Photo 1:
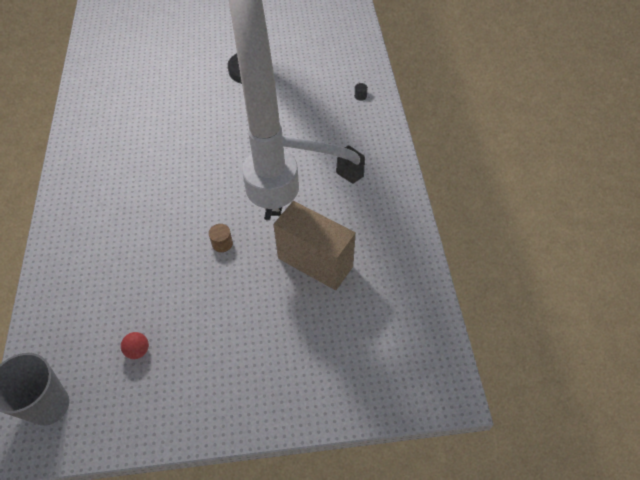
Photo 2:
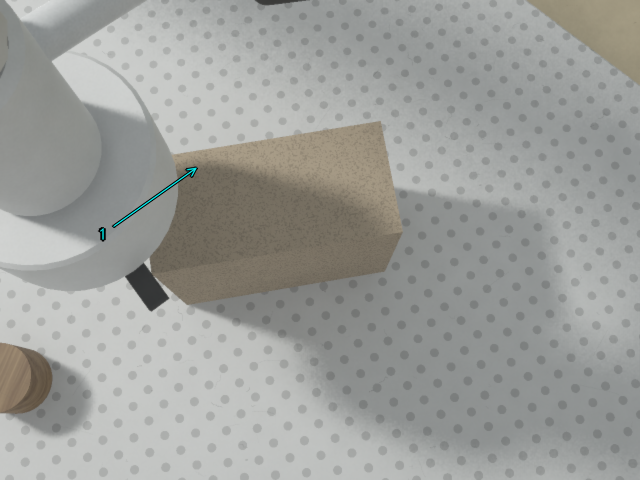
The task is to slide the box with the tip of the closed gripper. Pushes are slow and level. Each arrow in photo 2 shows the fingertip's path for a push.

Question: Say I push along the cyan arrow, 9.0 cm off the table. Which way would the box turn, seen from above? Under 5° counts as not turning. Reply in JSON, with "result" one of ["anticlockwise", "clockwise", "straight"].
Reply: {"result": "clockwise"}
